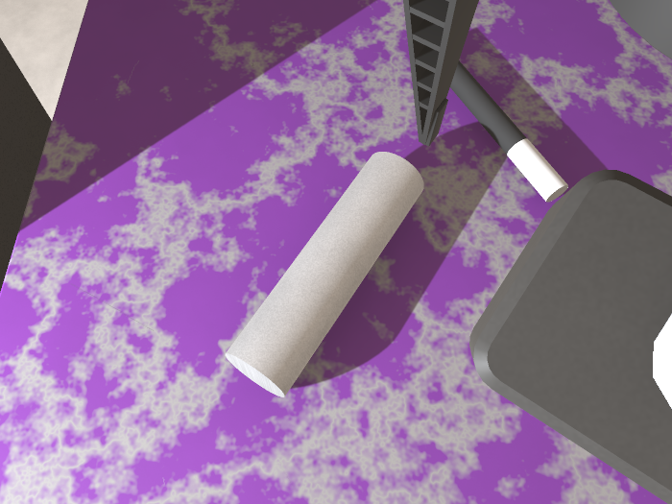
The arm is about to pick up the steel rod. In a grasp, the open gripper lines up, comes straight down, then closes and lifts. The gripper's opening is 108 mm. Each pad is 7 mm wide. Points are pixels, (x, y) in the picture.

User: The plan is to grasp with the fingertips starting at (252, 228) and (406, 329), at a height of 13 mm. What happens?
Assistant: It's held firmly, and lifts cleanly.
